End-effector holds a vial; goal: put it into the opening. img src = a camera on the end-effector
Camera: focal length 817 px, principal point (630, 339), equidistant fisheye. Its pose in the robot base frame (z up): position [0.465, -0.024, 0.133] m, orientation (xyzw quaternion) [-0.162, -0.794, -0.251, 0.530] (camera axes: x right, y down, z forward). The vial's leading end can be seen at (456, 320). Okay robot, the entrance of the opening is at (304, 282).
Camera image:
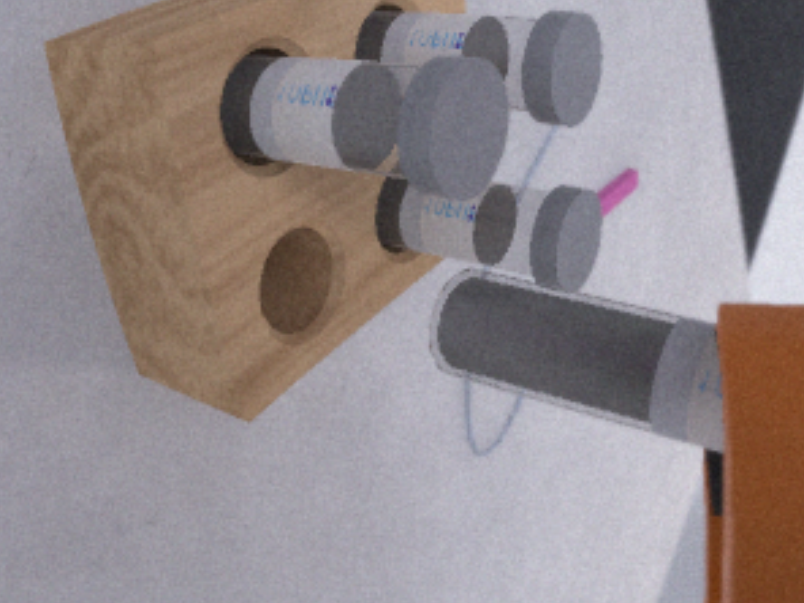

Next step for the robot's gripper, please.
Move the vial 5.0 mm further from the camera. Then push it straight in.

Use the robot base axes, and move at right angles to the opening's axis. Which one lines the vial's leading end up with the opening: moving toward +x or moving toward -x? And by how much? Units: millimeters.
-x, 3.7 mm

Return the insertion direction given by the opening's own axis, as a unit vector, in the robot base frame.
[0.00, 0.00, -1.00]

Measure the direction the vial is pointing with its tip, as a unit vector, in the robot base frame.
[0.00, 0.00, -1.00]

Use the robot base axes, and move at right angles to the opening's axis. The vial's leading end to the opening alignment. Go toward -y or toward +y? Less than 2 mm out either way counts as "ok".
+y

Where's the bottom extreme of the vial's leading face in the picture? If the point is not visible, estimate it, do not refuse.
(444, 367)

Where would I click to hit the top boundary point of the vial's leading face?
(469, 273)

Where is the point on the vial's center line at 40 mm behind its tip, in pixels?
(707, 384)

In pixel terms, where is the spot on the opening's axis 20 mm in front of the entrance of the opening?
(390, 305)

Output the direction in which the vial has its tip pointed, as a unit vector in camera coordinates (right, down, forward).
[-0.92, -0.23, 0.31]

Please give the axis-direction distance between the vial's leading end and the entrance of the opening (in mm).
36.2 mm

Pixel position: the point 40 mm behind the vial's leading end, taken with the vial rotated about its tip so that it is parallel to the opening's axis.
(707, 384)

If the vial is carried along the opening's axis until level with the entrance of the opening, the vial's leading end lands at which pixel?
(287, 275)
